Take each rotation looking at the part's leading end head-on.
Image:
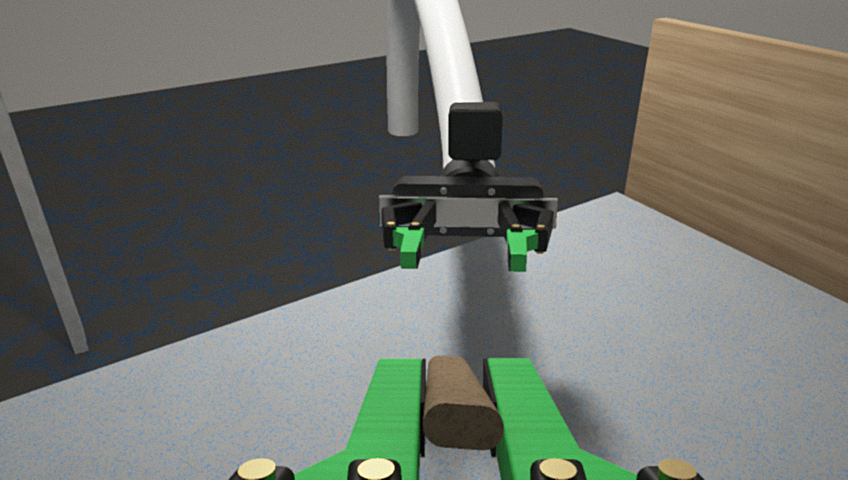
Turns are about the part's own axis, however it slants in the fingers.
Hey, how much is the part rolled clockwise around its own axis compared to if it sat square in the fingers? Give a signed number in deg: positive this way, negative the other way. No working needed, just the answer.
-4

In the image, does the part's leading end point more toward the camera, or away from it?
Away
